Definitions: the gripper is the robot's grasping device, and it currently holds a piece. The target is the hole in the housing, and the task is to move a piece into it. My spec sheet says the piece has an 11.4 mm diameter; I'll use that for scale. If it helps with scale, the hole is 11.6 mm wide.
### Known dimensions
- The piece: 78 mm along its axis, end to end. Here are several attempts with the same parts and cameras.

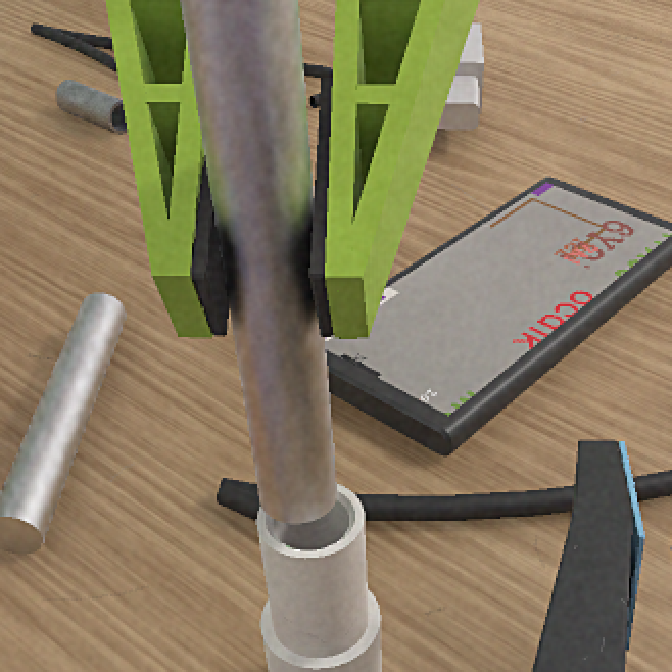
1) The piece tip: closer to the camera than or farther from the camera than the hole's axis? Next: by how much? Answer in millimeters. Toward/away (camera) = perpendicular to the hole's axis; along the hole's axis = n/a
1.1 mm farther
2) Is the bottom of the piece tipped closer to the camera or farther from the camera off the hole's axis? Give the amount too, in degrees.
1 degree closer
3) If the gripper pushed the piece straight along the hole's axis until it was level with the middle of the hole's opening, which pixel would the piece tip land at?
[300, 513]

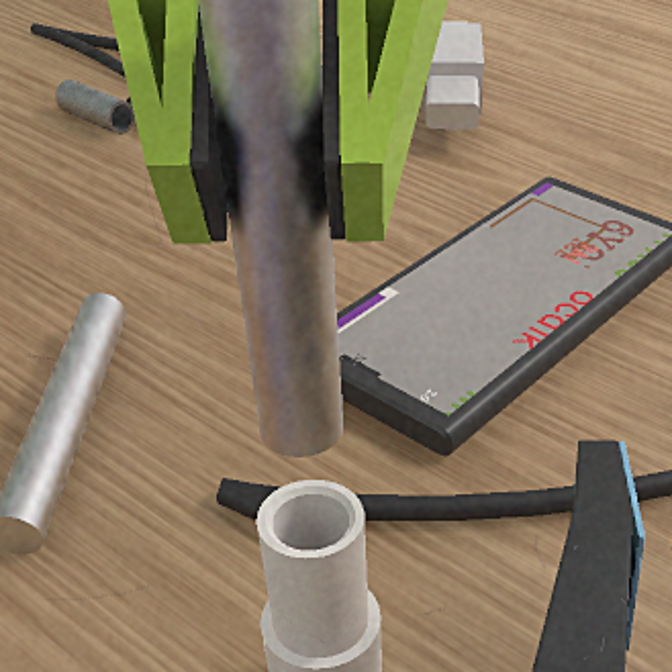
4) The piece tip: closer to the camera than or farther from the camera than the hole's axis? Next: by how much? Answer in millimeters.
0.0 mm
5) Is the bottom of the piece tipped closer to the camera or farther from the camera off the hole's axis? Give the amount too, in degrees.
0 degrees
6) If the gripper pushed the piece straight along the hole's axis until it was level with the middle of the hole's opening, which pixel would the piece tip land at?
[310, 517]

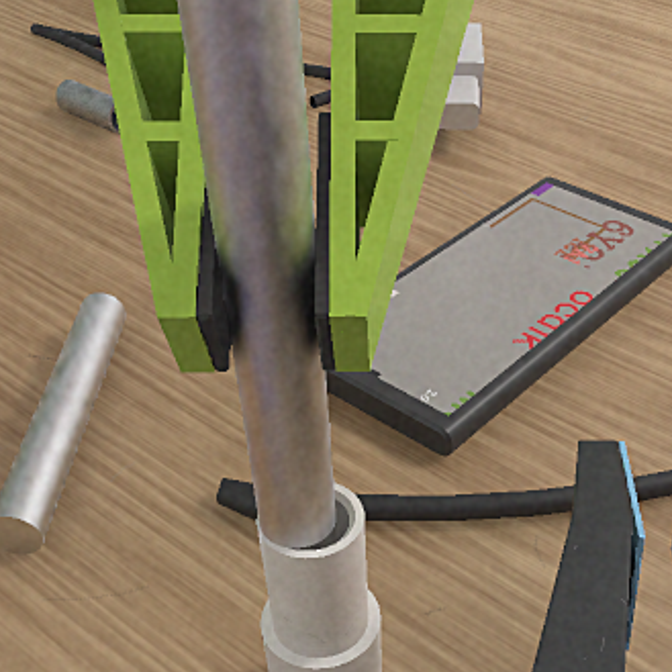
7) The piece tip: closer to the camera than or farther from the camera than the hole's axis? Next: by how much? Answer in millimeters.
0.3 mm closer
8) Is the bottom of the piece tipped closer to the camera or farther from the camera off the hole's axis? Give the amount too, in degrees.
0 degrees
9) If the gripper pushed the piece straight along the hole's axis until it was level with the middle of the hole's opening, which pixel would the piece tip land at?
[297, 520]

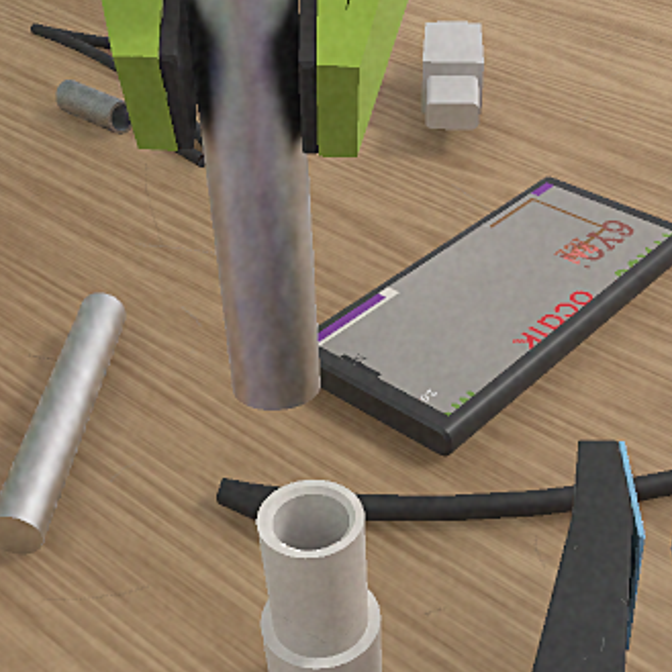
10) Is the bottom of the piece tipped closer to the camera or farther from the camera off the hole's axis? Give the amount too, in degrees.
7 degrees closer
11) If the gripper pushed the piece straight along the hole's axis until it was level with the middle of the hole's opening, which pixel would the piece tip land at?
[292, 518]

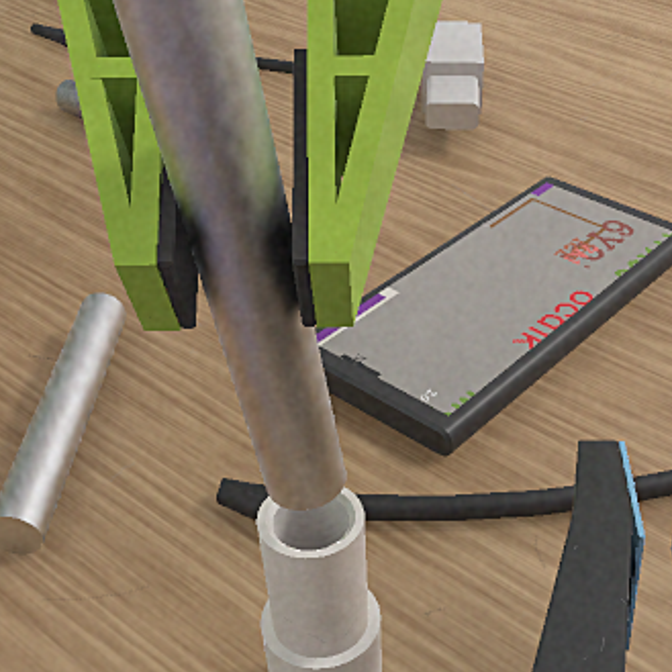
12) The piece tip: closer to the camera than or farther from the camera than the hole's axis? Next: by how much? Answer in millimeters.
1.5 mm closer
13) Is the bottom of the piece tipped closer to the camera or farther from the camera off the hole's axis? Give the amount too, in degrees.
2 degrees farther
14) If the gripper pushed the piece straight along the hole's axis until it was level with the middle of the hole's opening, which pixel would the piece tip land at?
[310, 524]

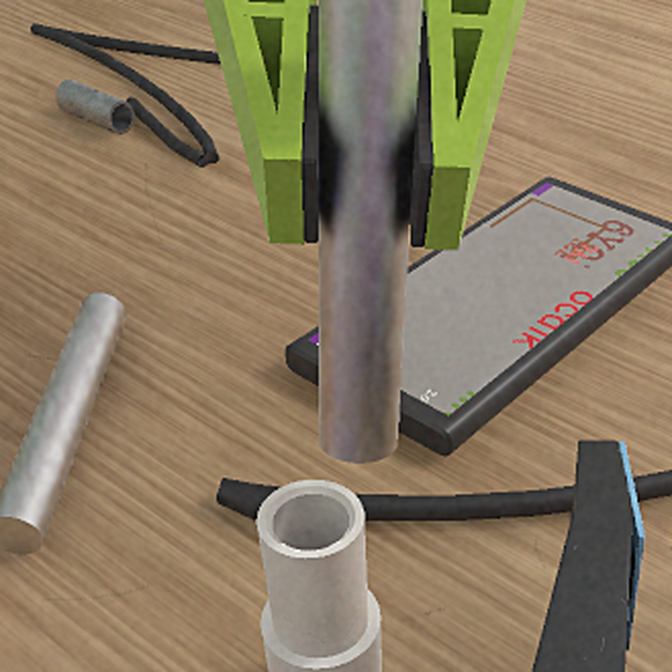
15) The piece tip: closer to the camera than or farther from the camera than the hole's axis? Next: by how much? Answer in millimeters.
4.2 mm farther
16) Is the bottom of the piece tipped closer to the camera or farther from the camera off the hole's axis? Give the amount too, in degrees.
9 degrees closer
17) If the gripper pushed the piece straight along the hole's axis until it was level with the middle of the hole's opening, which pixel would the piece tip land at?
[360, 493]

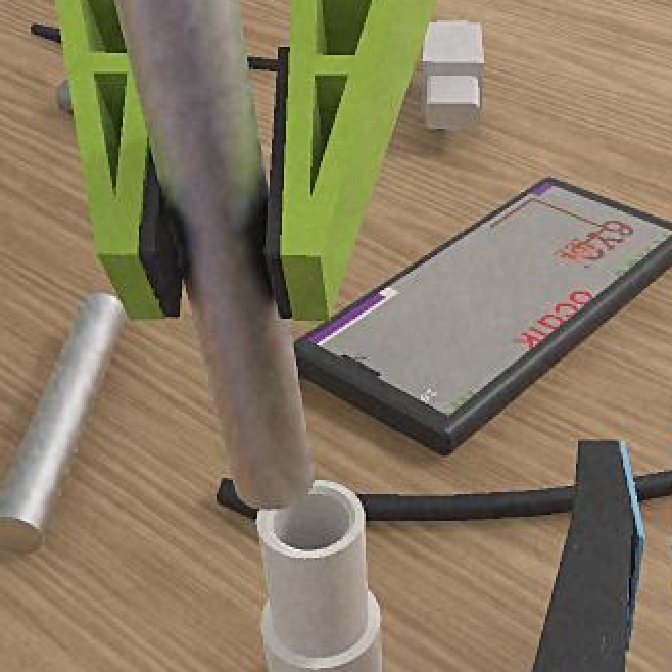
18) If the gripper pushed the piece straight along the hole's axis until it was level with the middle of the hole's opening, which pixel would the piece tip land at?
[279, 518]

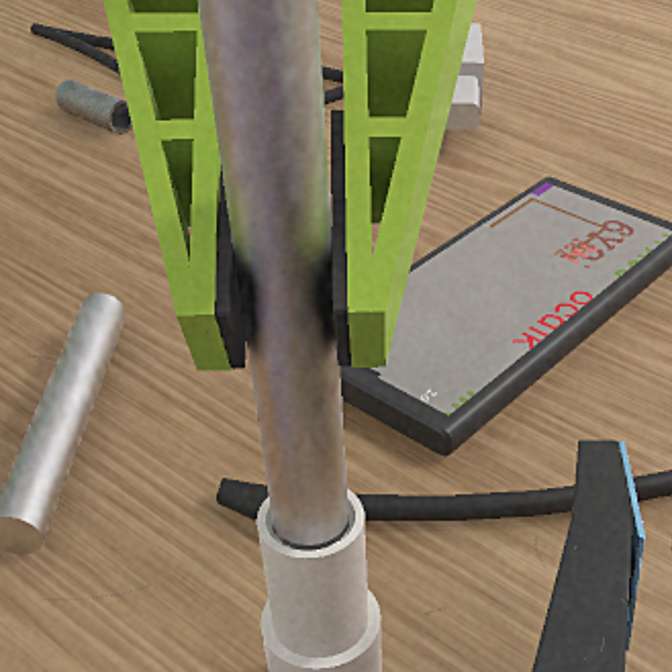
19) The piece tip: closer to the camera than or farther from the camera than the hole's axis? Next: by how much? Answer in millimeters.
0.0 mm
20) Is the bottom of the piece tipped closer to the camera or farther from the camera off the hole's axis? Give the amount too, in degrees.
0 degrees
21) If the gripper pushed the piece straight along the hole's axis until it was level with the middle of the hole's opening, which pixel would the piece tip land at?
[310, 517]
